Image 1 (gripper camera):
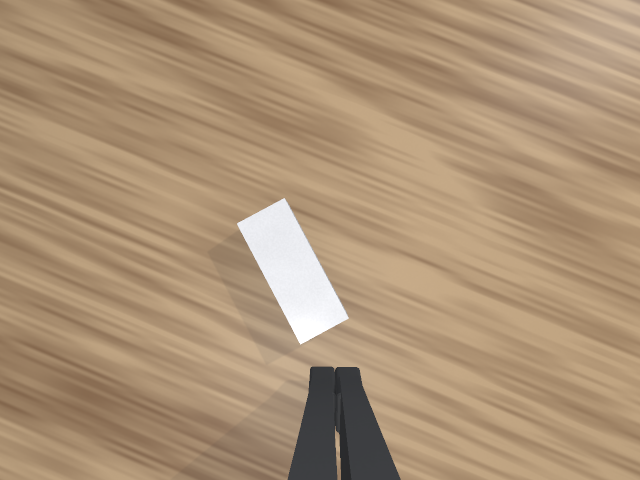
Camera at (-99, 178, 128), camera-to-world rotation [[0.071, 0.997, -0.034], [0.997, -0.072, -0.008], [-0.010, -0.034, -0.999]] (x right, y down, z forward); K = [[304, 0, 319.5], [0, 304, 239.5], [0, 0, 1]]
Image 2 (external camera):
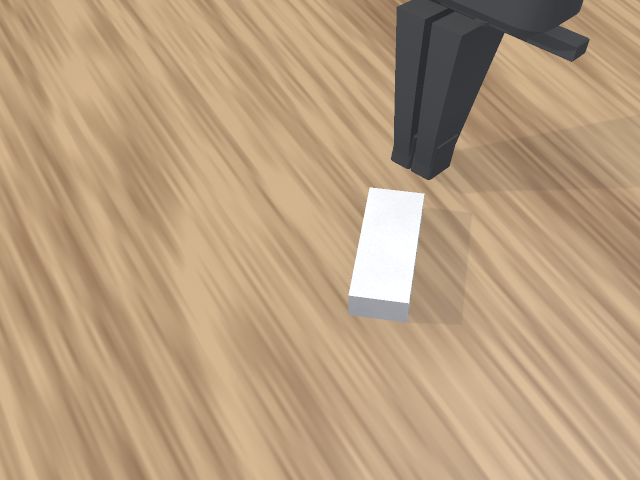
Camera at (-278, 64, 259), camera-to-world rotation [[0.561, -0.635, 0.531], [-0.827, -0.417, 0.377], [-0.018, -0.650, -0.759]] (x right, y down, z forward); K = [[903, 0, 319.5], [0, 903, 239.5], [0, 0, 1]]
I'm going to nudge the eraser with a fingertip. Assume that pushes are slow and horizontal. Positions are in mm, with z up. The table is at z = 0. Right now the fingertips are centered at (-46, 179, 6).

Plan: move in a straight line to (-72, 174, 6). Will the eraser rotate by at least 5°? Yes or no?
No

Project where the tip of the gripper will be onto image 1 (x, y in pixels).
(318, 319)
